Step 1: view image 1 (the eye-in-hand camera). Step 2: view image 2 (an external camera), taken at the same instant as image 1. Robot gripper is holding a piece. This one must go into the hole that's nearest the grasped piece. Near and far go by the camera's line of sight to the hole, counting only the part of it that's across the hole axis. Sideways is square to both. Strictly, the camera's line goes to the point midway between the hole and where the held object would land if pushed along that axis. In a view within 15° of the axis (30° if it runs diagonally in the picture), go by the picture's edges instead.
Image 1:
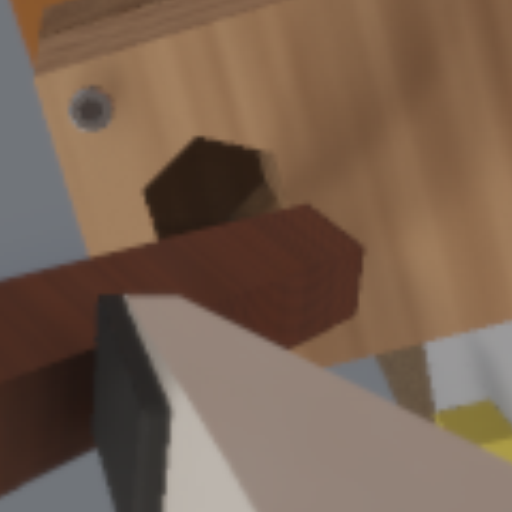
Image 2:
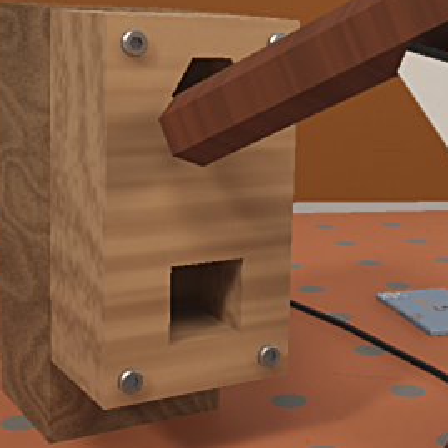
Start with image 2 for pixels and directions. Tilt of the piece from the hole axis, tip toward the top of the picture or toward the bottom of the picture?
Down
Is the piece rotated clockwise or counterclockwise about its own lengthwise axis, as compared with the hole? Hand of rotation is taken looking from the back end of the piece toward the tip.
Clockwise
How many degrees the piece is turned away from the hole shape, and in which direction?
20° clockwise
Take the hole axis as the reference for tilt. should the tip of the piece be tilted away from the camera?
yes
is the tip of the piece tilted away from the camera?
no
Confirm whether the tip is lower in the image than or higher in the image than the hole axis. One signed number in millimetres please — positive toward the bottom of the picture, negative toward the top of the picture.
9
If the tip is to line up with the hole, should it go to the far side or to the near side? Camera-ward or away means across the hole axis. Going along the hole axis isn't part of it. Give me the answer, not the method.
Far side
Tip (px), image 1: (301, 270)
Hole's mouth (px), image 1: (217, 207)
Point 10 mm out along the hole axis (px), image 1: (227, 230)
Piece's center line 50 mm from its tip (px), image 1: (94, 347)
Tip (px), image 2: (187, 131)
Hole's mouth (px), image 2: (211, 94)
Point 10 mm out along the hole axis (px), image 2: (233, 99)
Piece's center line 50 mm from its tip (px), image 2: (367, 41)
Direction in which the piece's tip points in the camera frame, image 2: [-0.74, 0.31, 0.59]
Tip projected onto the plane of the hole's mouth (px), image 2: (175, 128)
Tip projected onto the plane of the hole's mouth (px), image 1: (292, 254)
